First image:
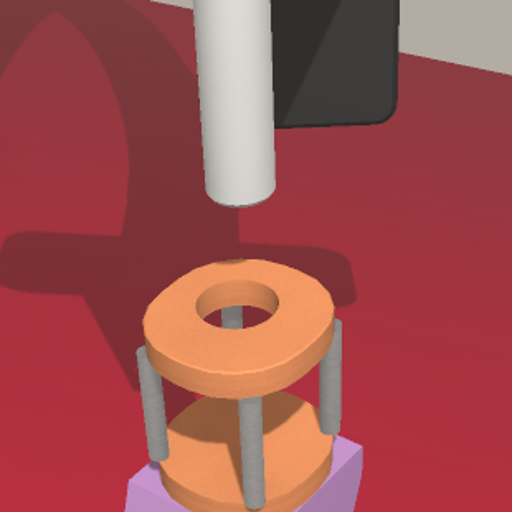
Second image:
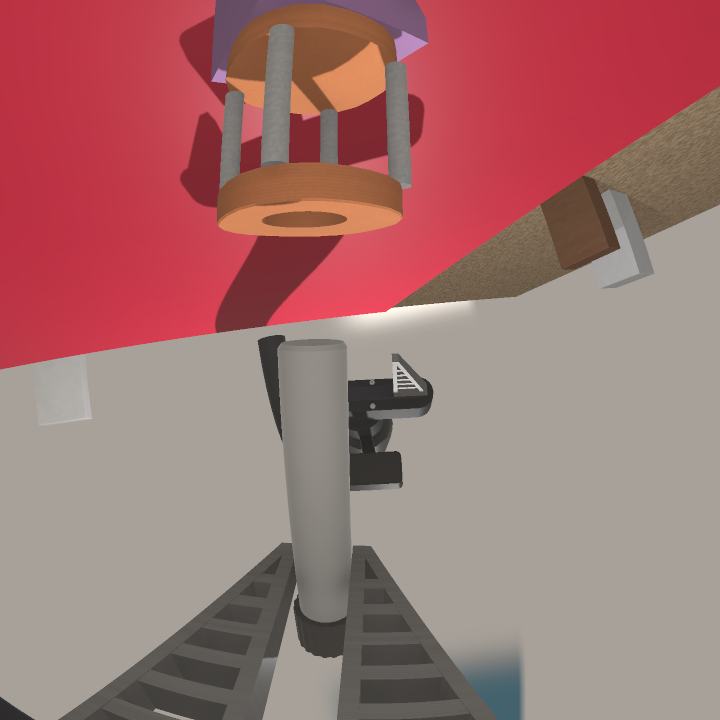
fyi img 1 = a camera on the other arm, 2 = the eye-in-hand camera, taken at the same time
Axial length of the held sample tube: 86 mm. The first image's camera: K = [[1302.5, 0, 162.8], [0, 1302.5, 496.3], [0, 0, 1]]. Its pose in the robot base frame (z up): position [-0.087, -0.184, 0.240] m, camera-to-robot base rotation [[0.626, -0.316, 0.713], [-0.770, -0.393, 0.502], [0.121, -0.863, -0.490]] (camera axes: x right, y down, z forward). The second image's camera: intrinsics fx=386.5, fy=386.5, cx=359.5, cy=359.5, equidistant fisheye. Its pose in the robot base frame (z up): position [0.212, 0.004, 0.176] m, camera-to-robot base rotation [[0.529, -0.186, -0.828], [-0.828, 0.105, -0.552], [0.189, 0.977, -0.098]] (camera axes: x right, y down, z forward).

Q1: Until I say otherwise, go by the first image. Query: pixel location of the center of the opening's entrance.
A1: (237, 303)
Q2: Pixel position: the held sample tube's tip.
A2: (240, 191)
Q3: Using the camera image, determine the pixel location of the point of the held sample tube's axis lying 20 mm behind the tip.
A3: (236, 103)
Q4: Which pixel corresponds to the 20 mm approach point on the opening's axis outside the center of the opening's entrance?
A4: (232, 227)
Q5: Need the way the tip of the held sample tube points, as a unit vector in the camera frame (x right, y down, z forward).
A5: [0.08, 0.73, 0.68]
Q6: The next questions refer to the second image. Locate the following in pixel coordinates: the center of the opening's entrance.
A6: (304, 220)
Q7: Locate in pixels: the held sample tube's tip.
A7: (312, 342)
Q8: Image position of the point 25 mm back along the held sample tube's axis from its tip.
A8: (316, 453)
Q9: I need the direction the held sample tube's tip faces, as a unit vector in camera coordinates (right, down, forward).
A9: [-0.01, -0.99, -0.15]
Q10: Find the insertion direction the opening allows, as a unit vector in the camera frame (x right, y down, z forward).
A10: [-0.01, -0.99, -0.17]
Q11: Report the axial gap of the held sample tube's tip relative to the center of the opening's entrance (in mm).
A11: 26
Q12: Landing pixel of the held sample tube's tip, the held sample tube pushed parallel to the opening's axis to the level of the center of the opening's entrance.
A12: (310, 216)
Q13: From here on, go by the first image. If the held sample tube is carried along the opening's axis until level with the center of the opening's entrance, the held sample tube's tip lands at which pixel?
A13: (245, 294)
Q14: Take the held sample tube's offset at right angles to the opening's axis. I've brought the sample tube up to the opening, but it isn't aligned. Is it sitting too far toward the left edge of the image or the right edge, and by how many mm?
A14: The right edge, 2 mm
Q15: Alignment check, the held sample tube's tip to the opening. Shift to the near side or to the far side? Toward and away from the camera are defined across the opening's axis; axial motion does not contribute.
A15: near side
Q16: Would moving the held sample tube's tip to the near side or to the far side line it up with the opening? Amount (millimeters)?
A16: 3 mm to the near side
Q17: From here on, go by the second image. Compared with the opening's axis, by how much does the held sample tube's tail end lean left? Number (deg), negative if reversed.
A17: 0
